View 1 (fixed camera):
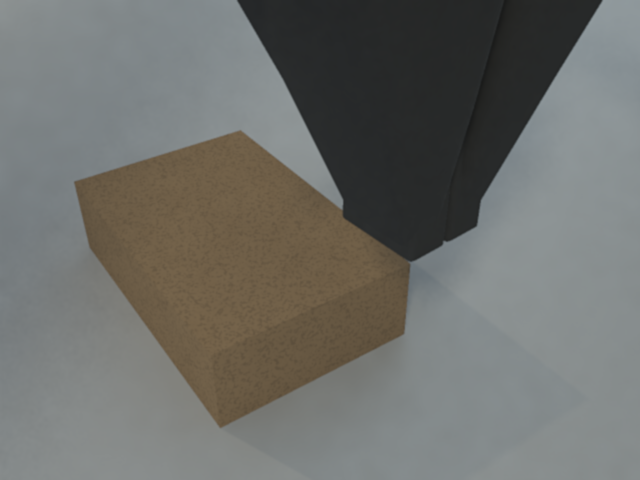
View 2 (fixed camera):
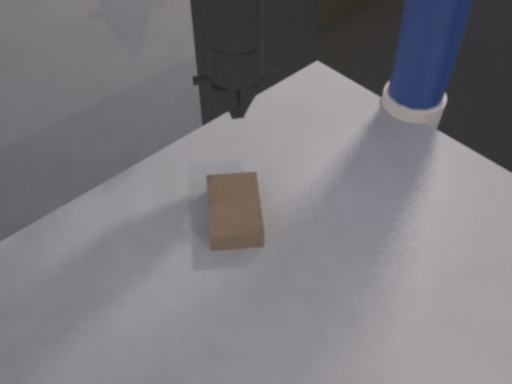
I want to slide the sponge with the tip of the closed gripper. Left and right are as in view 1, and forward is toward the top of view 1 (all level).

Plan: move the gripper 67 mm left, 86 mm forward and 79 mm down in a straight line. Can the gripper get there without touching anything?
No
